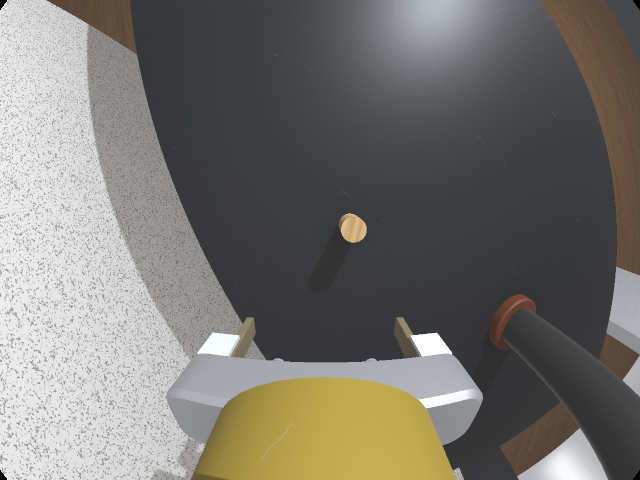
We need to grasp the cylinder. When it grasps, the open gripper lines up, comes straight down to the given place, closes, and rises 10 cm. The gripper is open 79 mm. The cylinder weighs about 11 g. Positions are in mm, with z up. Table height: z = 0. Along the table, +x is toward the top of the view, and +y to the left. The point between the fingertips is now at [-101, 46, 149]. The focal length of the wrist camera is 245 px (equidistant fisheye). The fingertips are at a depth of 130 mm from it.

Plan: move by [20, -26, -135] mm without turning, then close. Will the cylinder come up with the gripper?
No.
